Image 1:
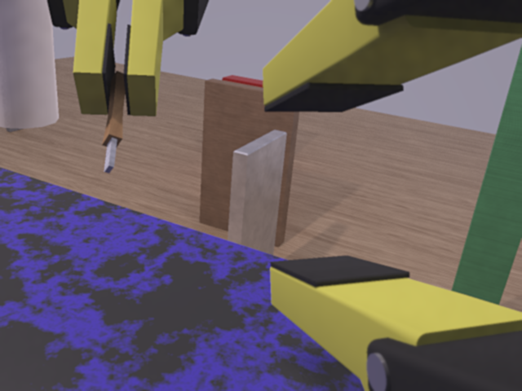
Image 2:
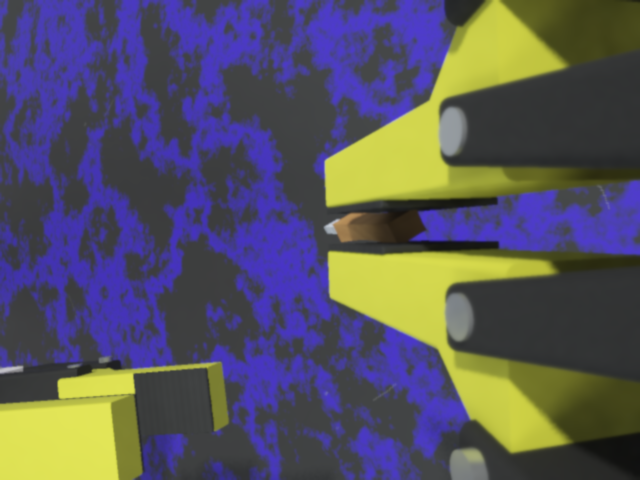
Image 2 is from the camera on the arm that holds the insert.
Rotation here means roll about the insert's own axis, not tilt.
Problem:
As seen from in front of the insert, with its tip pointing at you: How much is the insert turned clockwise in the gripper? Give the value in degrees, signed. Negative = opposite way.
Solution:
26.6
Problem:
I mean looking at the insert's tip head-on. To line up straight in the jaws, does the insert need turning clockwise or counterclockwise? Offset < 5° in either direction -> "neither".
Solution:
counterclockwise
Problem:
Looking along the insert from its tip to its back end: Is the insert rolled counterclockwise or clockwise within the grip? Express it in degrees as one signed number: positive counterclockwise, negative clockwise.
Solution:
-26.6
